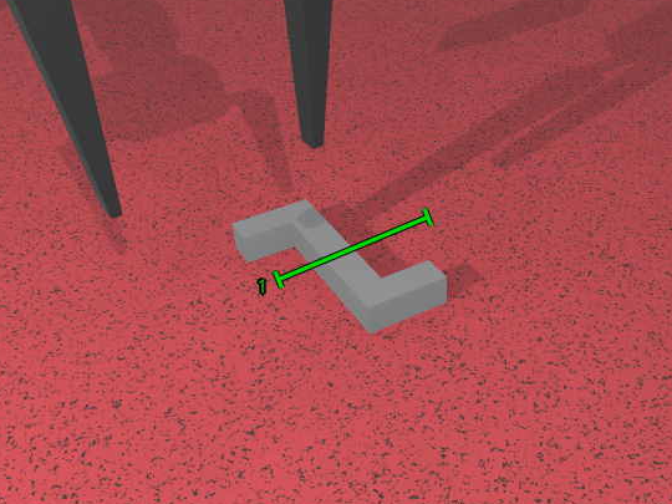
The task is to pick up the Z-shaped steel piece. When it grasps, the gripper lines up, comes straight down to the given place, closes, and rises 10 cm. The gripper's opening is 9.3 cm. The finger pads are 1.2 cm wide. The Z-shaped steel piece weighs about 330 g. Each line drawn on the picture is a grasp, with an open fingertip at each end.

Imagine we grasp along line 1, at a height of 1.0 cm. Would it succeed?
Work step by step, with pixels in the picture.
Open fingertips: (278, 279) and (427, 217)
Way in: clear.
The fingers overlap it by 0.6 cm from their tips.
Width at the pads: 1.6 cm
Once gripped, the pads press on it head-on.
Weight: about 330 g
Center of mass: (335, 261), 0.2 cm horizontally from the middle of where it's gripped
The pads can hold that.
Answer: Yes
